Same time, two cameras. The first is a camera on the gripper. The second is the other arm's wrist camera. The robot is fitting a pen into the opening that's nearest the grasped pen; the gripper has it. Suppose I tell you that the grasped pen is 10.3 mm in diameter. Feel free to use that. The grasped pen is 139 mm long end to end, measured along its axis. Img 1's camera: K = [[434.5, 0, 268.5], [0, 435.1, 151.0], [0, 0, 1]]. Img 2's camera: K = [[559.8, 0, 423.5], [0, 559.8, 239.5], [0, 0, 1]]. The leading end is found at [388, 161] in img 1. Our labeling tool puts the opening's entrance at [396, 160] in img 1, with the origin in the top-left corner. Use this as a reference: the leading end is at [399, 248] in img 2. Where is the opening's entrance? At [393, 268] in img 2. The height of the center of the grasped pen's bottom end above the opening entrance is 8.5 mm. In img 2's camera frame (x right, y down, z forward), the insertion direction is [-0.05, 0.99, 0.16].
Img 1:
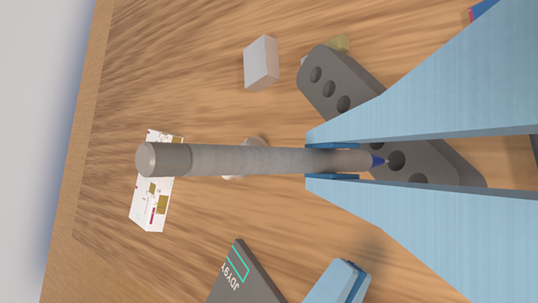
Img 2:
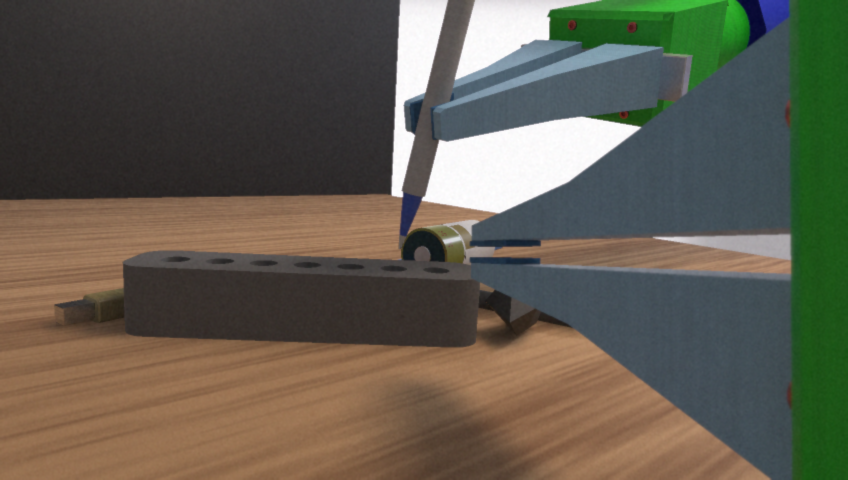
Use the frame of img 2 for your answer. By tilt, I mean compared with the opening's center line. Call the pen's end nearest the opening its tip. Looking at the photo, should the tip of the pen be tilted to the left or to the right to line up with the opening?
To the right.

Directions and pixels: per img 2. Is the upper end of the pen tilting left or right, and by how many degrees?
Right, 11 degrees

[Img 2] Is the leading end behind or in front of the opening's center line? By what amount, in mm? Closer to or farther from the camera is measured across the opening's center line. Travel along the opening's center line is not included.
In front, 0.3 mm

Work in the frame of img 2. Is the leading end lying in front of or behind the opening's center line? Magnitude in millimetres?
In front, 0.3 mm

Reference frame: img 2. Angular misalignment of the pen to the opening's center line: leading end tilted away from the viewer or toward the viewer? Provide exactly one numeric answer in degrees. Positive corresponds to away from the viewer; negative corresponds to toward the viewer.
2

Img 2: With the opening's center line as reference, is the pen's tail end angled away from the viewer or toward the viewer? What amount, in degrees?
Toward, 2°
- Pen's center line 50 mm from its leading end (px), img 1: [330, 160]
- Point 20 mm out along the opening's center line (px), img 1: [372, 154]
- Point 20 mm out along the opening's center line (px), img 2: [395, 221]
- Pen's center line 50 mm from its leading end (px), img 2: [429, 130]
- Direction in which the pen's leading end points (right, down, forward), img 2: [-0.24, 0.95, 0.18]
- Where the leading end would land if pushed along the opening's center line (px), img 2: [398, 268]
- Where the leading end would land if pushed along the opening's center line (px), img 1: [398, 163]

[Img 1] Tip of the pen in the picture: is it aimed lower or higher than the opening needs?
higher

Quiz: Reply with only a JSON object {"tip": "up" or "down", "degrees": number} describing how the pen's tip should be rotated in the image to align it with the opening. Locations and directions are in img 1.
{"tip": "down", "degrees": 7}

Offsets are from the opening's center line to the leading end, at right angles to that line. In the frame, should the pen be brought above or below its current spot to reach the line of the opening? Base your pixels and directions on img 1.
Above

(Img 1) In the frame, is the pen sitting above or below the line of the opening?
Below
